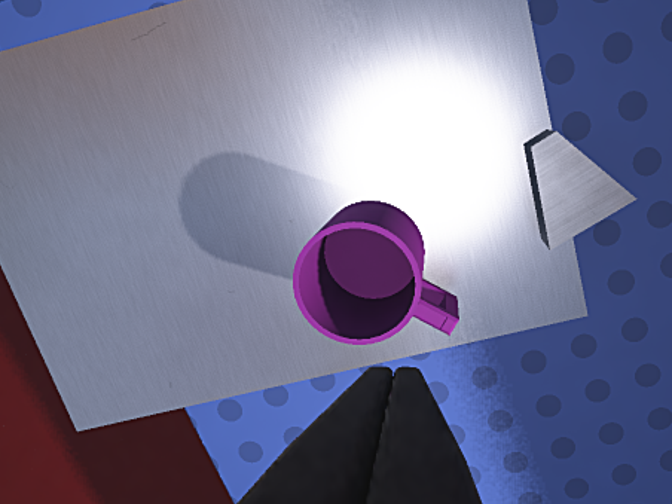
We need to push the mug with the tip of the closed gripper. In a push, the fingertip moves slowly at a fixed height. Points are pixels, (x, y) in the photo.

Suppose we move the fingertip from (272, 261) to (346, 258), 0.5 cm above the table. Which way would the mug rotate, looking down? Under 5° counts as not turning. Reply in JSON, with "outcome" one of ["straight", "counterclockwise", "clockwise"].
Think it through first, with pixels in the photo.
In the photo, it goes mostly right.
The center of mass is at (375, 268). Projected to the push's height, it's at (379, 257).
The push's line passes through the center of mass.
Pushing right, through the center of mass, slides it with almost no turn.
Answer: {"outcome": "straight"}
